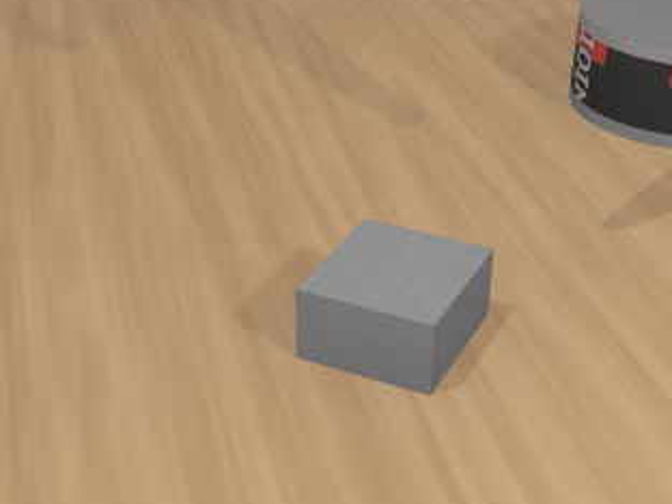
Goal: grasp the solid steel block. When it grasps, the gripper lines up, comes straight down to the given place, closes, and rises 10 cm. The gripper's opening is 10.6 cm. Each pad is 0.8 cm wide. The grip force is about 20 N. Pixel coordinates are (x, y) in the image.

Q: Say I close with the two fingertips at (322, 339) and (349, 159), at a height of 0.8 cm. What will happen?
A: A finger hits the solid steel block on the way in.
